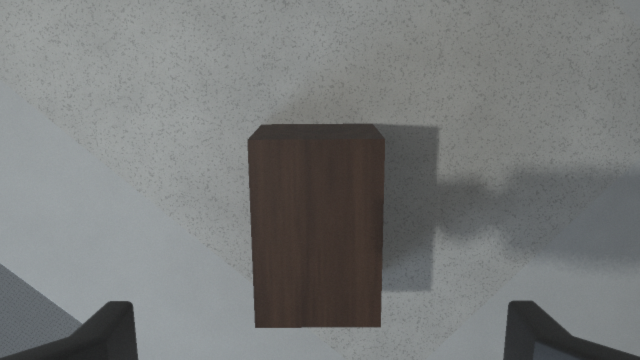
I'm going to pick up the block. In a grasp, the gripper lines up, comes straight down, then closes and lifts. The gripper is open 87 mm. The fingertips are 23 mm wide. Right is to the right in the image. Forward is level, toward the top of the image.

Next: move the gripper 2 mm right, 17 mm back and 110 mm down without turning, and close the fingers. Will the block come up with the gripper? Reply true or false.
false

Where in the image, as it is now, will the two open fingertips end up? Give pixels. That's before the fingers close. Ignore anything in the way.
(229, 246) and (419, 246)
